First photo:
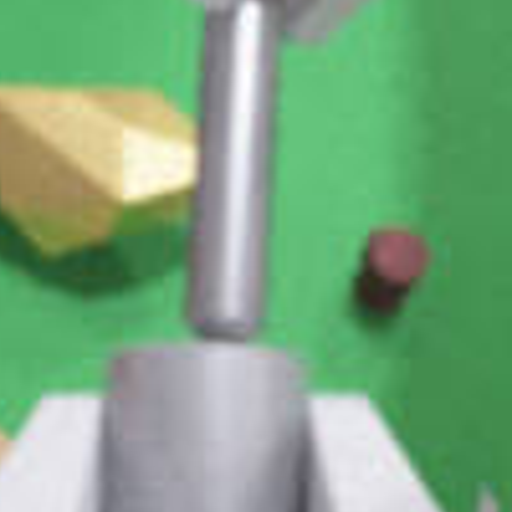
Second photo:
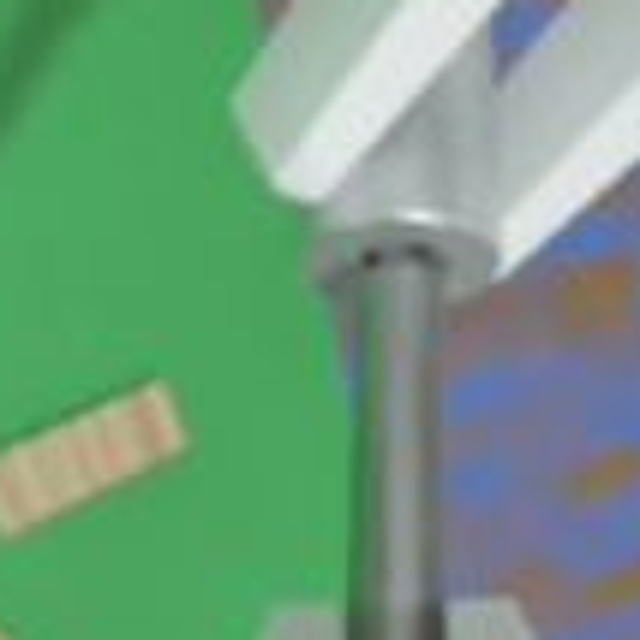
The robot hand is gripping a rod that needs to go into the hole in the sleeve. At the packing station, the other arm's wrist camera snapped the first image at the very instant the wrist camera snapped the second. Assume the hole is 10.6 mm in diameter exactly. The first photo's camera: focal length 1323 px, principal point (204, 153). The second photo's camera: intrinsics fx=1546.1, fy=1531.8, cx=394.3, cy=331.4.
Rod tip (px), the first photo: (223, 339)
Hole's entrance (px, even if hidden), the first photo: (207, 356)
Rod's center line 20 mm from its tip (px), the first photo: (234, 164)
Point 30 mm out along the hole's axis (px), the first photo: (213, 98)
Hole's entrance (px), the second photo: (400, 266)
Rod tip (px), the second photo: (400, 271)
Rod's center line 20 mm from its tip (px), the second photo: (398, 445)
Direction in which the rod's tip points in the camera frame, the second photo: [0.01, -0.90, 0.43]
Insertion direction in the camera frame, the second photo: [-0.02, -0.91, 0.41]
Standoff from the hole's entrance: 1.7 mm
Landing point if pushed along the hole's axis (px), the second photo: (400, 256)
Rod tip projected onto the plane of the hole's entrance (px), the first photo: (223, 355)
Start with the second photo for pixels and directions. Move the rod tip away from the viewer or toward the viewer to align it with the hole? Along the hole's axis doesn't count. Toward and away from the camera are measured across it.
Away
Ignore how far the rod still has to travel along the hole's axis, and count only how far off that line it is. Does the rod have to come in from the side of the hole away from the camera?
No
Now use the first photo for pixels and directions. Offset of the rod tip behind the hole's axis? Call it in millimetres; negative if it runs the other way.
-1.6
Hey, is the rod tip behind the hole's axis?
No
